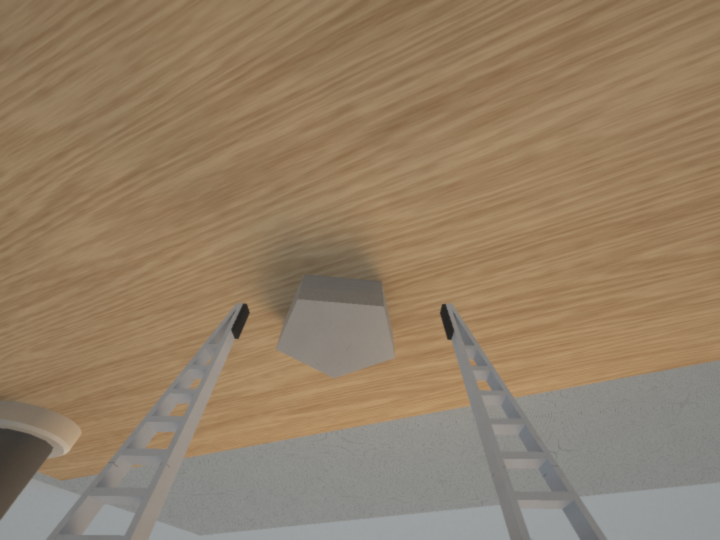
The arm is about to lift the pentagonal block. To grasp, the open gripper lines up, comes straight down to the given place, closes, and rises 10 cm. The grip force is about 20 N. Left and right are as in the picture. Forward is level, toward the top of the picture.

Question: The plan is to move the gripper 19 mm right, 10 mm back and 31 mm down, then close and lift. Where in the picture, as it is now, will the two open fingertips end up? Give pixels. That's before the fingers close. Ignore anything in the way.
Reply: [296, 284] and [457, 285]

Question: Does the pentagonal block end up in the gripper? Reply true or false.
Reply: false
